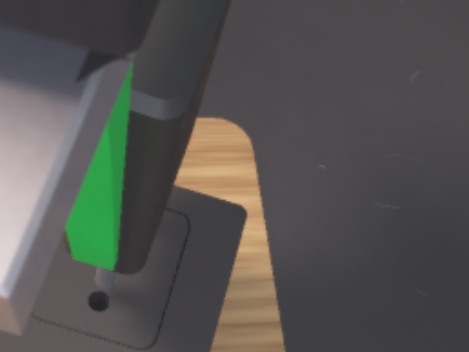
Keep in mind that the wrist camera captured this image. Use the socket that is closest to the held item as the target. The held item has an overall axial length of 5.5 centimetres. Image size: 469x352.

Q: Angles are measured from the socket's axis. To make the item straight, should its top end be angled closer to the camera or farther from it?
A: It should be angled closer to the camera.
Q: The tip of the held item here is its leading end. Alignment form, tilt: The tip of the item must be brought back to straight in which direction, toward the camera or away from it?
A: The tip must be brought back 2° away from the camera.
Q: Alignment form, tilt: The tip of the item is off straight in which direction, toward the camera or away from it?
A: The tip is off straight by 2° toward the camera.
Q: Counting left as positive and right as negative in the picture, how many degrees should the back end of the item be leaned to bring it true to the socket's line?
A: 2°
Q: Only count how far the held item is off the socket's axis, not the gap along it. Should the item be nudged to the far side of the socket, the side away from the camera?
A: No
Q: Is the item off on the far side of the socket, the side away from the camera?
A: Yes
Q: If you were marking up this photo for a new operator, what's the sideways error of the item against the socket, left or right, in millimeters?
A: Right, 1.2 mm
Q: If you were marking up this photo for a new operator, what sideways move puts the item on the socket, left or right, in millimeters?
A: Left, 1.2 mm
